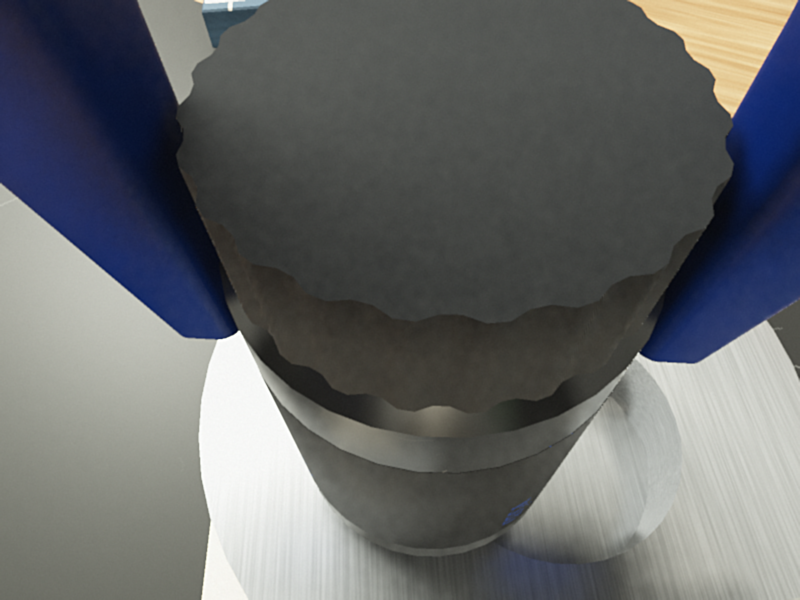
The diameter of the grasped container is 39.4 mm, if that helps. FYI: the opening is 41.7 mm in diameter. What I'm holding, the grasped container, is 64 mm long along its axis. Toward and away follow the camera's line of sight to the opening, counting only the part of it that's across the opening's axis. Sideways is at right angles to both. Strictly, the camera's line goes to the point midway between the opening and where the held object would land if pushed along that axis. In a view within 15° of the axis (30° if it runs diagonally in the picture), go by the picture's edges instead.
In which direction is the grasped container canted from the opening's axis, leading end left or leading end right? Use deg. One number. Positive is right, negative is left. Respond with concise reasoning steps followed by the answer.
Leading end at [427, 428]
50 mm back along its center line: [440, 225]
If it were straight, that would be at [440, 225]
The difference has a component of 0.0 px left
At about 10.98 px/mm, that's 0.0 / 10.98 = 0.0 mm
Its upper end leans asin(0.0 / 50) = 0° that way
So: 0
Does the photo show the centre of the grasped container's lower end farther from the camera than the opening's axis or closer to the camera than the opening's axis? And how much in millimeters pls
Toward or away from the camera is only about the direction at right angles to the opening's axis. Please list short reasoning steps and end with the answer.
Leading end at [427, 428], opening at [550, 426]
Gap along the axis ≈ 1.0 mm
Pushed straight in, it lands at [427, 430]
Its miss has a component of 44.5 px closer to the camera
Scale that way ≈ 5.71 px/mm
Offset = 44.5 / 5.71 = 7.8 mm
So: closer, 7.8 mm
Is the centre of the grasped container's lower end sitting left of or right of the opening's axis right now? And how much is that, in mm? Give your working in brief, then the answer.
Leading end at [427, 428], opening at [550, 426]
Gap along the axis ≈ 1.0 mm
Pushed straight in, it lands at [427, 430]
Its miss has a component of 116.1 px left
Scale that way ≈ 6.23 px/mm
Offset = 116.1 / 6.23 = 18.6 mm
So: left, 18.6 mm
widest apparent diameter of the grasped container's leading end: 218 px
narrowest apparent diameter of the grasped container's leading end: 208 px
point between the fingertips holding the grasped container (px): [435, 318]
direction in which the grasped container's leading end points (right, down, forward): [0.02, 0.55, 0.83]
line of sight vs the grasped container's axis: 21°
